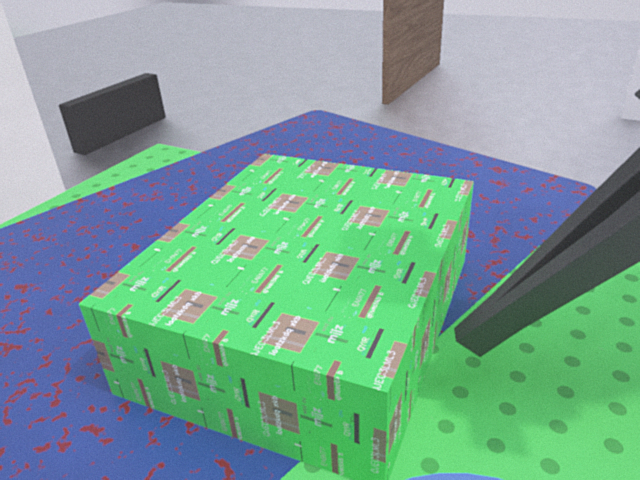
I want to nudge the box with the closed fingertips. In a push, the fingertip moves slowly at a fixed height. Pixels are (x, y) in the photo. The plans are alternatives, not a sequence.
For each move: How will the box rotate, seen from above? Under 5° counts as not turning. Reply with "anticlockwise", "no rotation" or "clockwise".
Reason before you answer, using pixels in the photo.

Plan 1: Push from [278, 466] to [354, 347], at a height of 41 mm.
Center of mass: [308, 278]
Looking along the push, its line passes 51 mm right of the center of mass.
Pushing on the right turns it counterclockwise.
Answer: anticlockwise

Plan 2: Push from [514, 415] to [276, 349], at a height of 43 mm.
Center of mass: [308, 278]
Looking along the push, its line passes 69 mm left of the center of mass.
Pushing on the left turns it clockwise.
Answer: clockwise

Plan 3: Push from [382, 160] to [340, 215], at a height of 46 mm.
Center of mass: [308, 278]
Looking along the push, its line passes 1 mm left of the center of mass.
That leaves almost no lever to turn it.
Answer: no rotation
